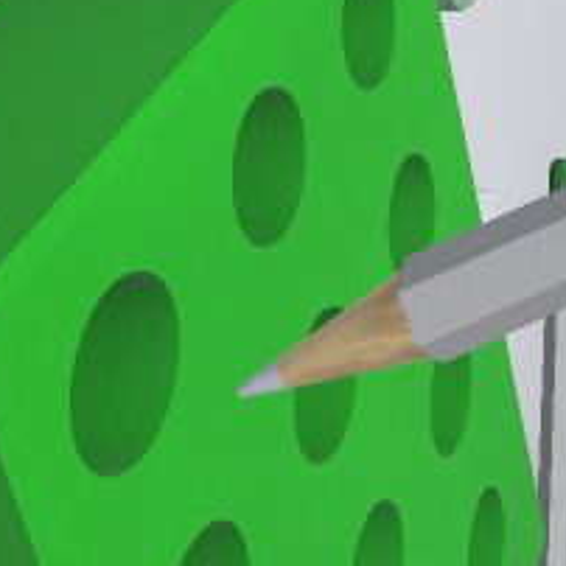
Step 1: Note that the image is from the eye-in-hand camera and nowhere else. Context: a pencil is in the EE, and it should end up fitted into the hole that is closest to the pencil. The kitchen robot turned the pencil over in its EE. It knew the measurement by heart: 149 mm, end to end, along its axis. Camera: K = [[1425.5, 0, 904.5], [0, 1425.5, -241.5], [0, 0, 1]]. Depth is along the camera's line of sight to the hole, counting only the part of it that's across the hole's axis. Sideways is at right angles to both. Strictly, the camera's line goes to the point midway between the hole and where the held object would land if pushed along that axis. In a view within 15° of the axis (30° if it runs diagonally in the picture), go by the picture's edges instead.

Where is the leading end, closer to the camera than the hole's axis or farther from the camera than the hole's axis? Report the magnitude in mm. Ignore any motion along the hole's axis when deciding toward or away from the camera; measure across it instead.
Closer, 0.6 mm
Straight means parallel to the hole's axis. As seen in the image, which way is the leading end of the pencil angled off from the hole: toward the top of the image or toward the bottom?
bottom
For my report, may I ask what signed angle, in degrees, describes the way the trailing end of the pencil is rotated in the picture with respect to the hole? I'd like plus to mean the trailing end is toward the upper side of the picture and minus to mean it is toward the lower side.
+20°
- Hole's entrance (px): (128, 371)
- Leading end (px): (240, 392)
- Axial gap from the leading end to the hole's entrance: 9.8 mm
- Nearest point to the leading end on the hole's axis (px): (247, 365)
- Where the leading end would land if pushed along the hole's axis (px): (120, 398)
